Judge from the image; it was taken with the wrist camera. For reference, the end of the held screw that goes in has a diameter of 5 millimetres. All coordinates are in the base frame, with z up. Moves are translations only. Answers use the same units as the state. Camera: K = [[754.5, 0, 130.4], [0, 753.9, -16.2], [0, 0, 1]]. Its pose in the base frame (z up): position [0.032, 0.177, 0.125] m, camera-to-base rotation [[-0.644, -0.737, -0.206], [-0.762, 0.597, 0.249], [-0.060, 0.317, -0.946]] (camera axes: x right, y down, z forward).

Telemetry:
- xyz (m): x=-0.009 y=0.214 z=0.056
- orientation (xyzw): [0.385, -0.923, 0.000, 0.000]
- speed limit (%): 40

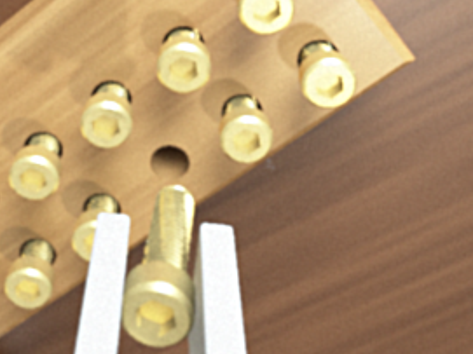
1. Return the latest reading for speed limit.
40%
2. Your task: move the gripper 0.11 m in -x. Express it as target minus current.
x=-0.110 y=0.000 z=0.000
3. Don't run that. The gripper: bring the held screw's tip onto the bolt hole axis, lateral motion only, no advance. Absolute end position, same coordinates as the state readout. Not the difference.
x=-0.016 y=0.221 z=0.056
